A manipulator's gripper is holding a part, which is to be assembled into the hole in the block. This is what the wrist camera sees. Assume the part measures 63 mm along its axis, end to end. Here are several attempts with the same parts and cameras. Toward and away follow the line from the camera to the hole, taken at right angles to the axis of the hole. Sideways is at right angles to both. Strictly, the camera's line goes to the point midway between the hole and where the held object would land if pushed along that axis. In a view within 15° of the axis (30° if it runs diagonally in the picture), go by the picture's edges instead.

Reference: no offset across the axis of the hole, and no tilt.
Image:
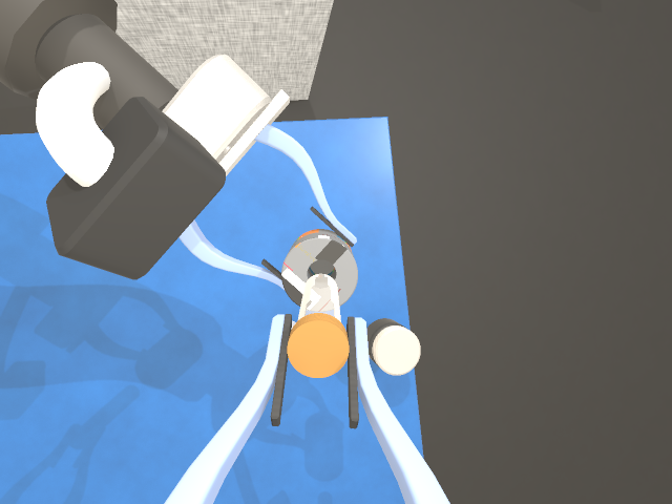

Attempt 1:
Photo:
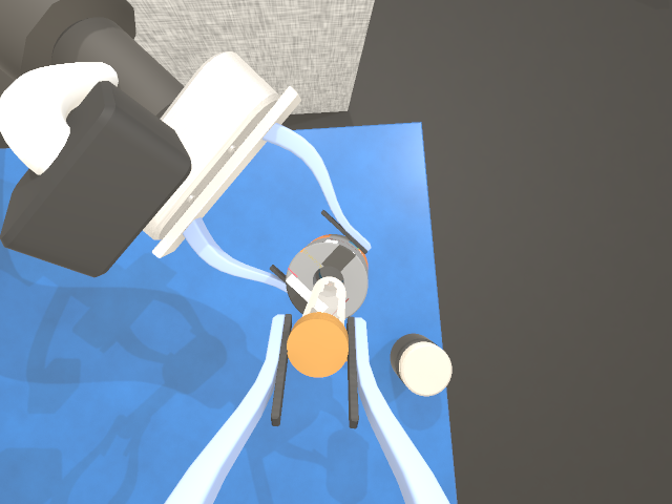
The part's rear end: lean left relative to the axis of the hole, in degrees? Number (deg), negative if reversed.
-3
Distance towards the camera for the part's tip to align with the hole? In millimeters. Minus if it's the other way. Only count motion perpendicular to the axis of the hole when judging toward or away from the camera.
1
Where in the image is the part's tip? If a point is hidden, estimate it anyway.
(329, 292)
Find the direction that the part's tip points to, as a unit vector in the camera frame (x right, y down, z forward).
[0.04, -0.16, 0.99]
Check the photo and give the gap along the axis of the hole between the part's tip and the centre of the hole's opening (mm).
13 mm

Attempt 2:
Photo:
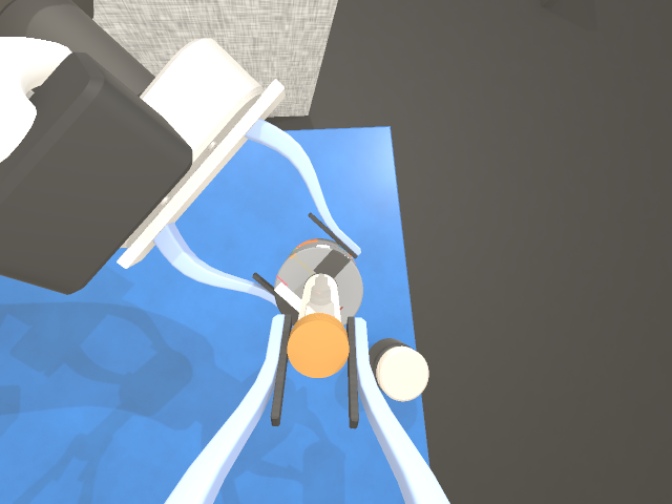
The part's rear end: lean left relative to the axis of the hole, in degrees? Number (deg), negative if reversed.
0
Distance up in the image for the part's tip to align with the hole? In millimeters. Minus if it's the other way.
0
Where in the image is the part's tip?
(321, 289)
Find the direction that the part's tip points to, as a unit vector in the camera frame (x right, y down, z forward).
[-0.03, -0.19, 0.98]
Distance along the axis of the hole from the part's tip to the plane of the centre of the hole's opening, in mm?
Unclear from nearly end-on: about 0 to 13 mm. A side view would settle it.

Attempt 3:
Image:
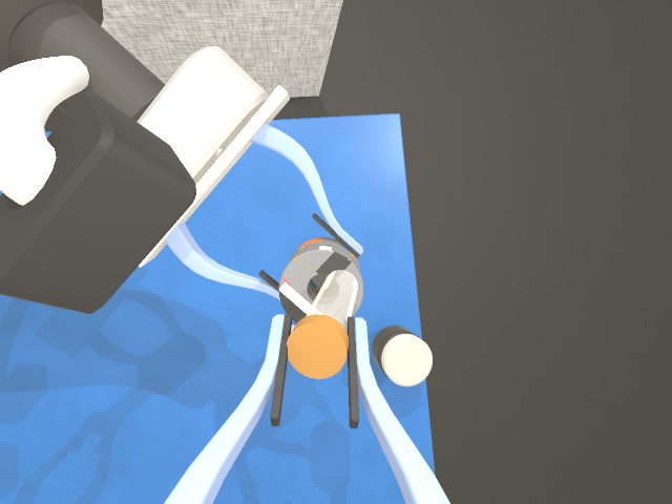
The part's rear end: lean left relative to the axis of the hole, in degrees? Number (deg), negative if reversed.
8
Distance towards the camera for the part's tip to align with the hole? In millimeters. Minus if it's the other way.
-5
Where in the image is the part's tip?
(341, 285)
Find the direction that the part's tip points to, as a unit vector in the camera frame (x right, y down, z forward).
[0.14, -0.24, 0.96]
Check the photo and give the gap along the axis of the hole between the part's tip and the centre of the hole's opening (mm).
9 mm

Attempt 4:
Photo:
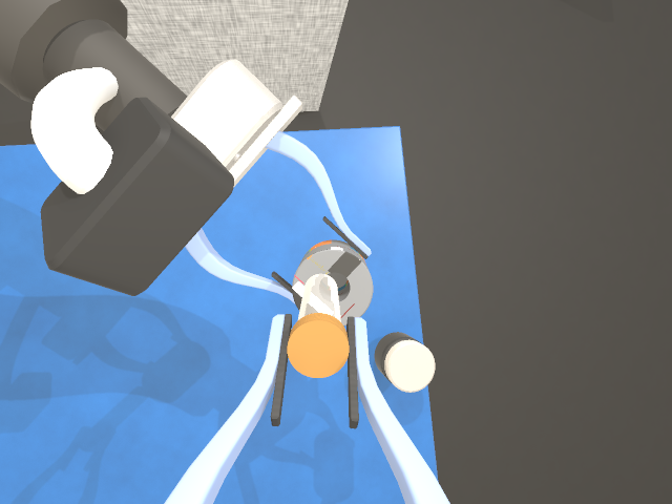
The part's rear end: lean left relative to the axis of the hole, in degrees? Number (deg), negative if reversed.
-1
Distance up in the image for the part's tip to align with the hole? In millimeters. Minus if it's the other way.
-4
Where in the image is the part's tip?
(321, 289)
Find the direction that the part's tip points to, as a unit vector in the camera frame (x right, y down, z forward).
[-0.03, -0.19, 0.98]
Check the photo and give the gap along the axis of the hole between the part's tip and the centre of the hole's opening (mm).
17 mm

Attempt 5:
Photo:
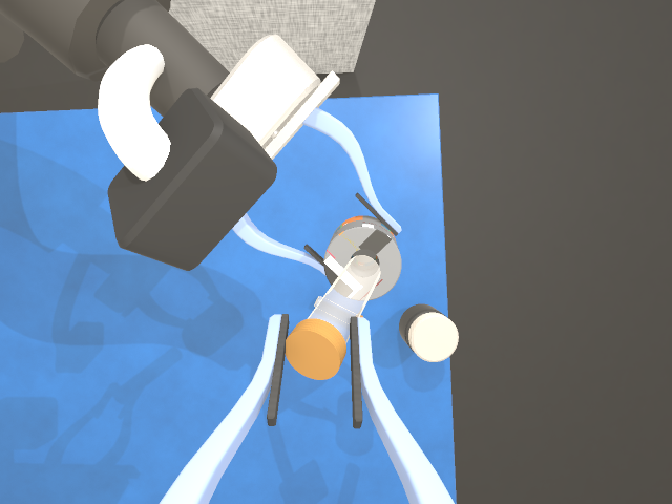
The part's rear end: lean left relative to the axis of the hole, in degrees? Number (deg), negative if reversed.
15
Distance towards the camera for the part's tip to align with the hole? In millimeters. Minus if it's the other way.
-6
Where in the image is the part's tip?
(364, 269)
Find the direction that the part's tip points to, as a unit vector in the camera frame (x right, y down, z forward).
[0.33, -0.39, 0.86]
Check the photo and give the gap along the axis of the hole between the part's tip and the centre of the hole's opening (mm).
30 mm

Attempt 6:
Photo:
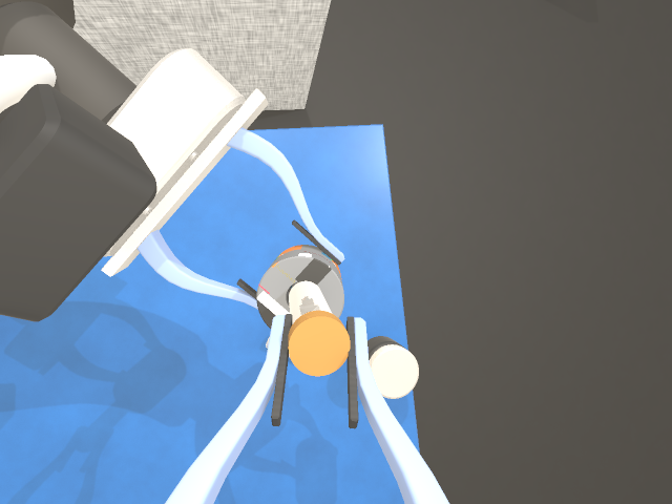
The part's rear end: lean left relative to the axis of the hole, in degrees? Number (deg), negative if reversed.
-7
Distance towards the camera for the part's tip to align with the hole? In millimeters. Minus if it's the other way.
-2
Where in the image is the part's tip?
(305, 296)
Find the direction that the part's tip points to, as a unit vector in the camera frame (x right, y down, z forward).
[-0.16, -0.12, 0.98]
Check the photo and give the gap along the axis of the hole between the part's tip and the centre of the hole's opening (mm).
3 mm

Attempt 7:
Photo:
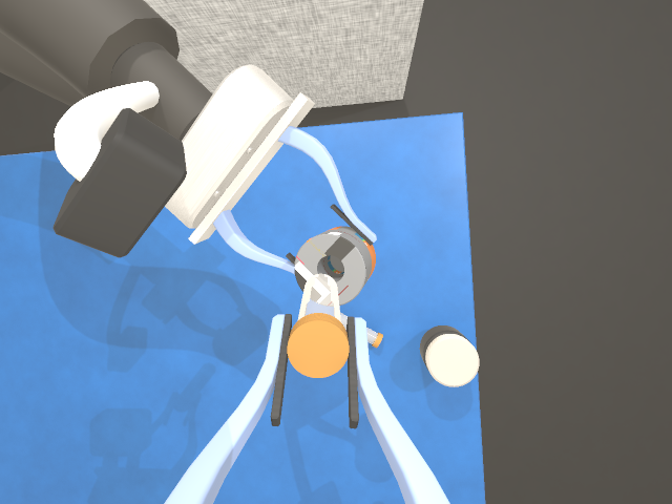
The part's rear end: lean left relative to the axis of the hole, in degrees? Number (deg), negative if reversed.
-17
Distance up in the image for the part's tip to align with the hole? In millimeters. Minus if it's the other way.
1
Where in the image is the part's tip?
(321, 289)
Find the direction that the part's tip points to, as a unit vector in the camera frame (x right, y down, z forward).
[-0.03, -0.19, 0.98]
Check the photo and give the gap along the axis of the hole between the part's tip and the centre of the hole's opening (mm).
35 mm
